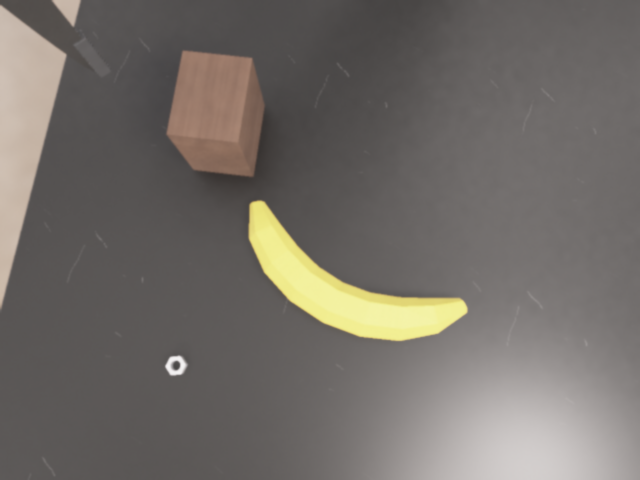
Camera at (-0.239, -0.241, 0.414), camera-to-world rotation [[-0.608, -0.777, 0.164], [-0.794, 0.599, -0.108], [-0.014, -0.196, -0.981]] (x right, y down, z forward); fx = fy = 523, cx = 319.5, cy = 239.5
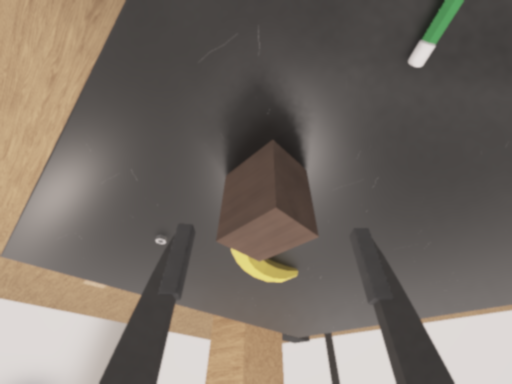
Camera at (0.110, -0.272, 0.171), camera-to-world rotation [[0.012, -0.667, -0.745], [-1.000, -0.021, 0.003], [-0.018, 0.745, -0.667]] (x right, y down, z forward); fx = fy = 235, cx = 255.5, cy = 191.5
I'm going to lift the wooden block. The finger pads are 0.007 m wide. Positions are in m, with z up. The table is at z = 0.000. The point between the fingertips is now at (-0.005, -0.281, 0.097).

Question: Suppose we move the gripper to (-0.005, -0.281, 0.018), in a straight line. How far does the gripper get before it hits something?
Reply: All the way

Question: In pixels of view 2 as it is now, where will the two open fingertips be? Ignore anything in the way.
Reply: (213, 144) and (326, 147)

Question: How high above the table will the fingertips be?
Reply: 0.018 m
